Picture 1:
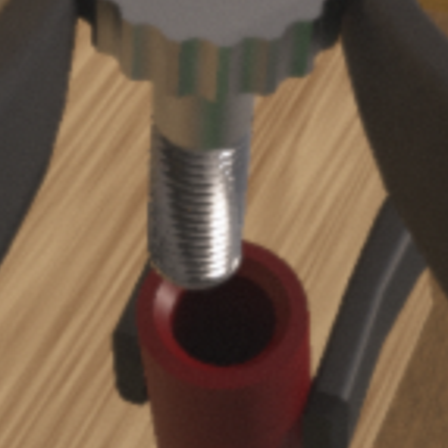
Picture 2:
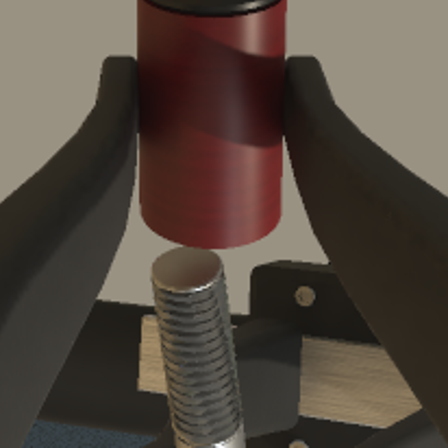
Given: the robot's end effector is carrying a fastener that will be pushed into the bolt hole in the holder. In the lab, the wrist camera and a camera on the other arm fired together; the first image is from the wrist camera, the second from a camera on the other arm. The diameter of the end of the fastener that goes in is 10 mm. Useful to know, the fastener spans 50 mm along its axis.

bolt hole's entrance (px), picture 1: [222, 310]
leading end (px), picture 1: [193, 249]
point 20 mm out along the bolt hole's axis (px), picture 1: [210, 198]
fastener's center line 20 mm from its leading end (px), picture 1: [200, 139]
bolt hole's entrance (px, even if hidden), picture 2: [210, 208]
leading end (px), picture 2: [186, 266]
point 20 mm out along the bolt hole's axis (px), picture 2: [209, 337]
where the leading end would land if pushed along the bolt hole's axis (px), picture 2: [186, 214]
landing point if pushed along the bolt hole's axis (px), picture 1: [198, 291]
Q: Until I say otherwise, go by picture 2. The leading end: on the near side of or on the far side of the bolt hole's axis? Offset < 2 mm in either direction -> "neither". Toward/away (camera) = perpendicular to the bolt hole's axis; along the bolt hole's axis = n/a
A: neither
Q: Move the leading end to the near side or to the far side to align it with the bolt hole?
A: far side
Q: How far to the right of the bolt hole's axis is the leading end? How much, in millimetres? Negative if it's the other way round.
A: -3.1
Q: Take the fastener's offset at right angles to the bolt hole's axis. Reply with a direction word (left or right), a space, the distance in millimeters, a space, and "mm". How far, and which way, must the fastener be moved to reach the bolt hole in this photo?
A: right 3.1 mm
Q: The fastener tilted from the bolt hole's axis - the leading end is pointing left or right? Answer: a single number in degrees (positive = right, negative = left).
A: -6.4
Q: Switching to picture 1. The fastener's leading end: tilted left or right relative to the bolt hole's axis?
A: left
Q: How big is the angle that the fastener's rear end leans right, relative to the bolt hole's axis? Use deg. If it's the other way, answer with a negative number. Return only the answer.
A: 5.5
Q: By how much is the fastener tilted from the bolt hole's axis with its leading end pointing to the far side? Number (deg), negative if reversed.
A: 3.4
